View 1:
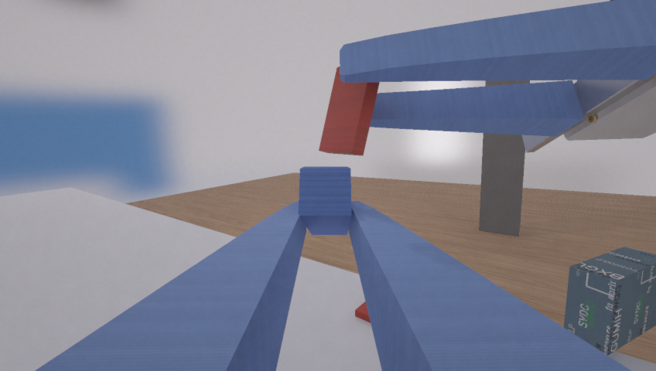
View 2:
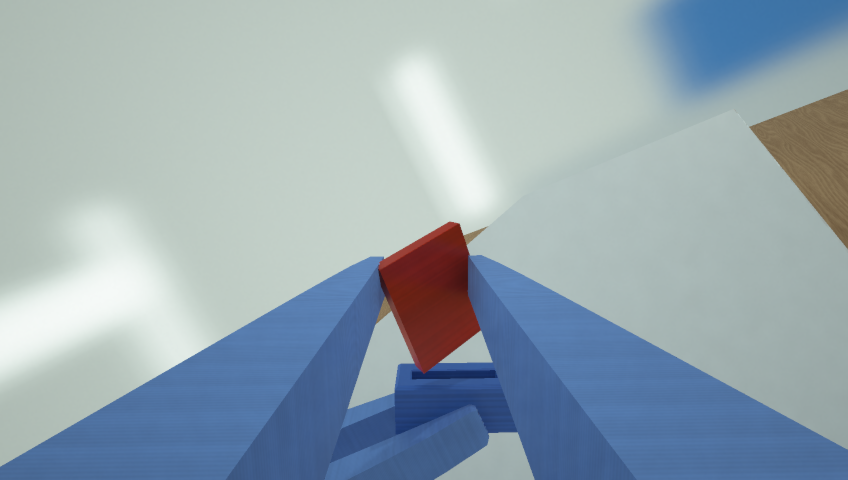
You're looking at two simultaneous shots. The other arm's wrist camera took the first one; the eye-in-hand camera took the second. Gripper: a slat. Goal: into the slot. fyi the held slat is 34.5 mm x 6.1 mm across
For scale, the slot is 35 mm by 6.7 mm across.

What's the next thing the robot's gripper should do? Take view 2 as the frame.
Swing the slat's tail end 17° to the right and 15° away from the viewer, pivoting on its leading end. Twist it 31° clockwise, as seen from its tail end. Move the slat 4.9 mm away from the viewer. Then push it straight in.
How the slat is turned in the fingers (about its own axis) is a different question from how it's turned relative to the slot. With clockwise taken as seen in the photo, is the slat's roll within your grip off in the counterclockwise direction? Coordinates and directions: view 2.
Yes
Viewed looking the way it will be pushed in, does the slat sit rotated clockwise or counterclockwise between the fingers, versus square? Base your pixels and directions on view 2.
counterclockwise
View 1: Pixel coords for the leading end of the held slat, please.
[338, 153]
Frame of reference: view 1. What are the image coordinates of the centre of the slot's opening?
[328, 183]
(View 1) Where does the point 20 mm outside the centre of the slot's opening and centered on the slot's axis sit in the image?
[328, 144]
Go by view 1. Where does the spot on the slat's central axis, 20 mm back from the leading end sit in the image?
[347, 112]
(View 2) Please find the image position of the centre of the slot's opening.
[454, 373]
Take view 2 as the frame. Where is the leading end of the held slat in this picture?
[455, 343]
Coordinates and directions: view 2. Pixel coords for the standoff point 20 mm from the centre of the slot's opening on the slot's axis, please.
[454, 327]
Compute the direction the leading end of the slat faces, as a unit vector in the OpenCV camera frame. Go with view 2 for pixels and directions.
[0.32, 0.88, 0.36]
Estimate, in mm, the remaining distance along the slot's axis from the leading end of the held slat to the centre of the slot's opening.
15.3 mm
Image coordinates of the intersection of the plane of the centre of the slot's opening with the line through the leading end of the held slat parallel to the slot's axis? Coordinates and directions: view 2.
[455, 380]
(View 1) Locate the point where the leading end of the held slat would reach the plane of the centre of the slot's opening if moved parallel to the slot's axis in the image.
[338, 183]
